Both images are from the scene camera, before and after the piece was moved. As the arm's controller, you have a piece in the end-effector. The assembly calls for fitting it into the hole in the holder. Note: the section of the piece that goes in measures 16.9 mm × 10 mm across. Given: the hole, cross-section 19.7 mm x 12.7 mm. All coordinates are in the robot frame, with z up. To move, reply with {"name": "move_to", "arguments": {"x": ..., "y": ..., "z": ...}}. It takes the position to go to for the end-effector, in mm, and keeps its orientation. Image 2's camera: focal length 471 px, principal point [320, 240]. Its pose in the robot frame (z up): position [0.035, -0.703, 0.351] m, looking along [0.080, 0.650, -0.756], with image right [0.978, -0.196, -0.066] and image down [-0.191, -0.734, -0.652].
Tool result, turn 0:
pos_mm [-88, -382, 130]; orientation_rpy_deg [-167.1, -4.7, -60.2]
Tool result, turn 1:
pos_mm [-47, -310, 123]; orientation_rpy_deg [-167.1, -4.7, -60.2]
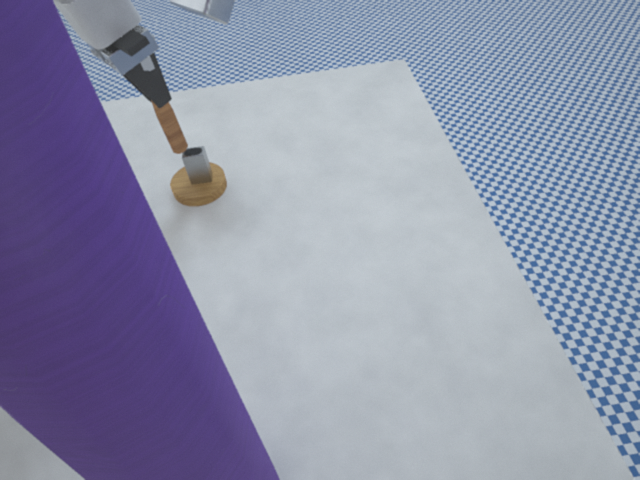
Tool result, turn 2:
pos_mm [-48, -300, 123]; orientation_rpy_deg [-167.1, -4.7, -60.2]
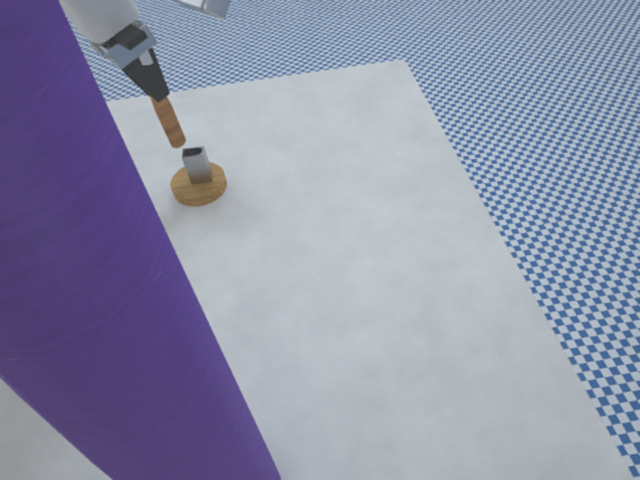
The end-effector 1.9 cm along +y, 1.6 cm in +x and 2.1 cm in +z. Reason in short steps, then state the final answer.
Now at [-48, -300, 123]
Move by [16, 19, 21]
x: -48 + 16 = -32
y: -300 + 19 = -281
z: 123 + 21 = 144
Answer: {"name": "move_to", "arguments": {"x": -32, "y": -281, "z": 144}}
